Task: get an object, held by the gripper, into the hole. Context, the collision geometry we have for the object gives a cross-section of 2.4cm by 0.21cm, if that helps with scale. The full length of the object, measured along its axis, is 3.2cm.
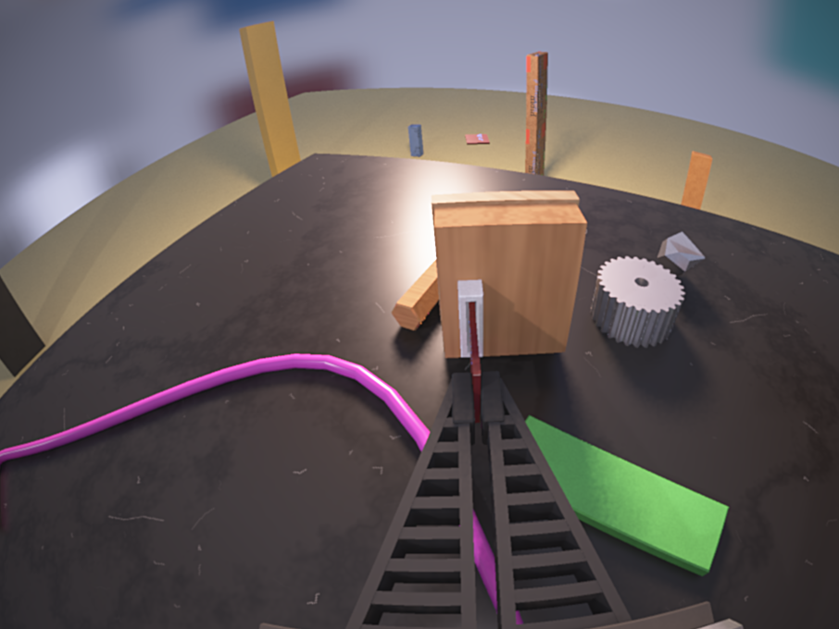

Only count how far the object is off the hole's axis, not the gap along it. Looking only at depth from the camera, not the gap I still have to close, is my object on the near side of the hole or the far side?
It's on the near side.

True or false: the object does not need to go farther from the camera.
False
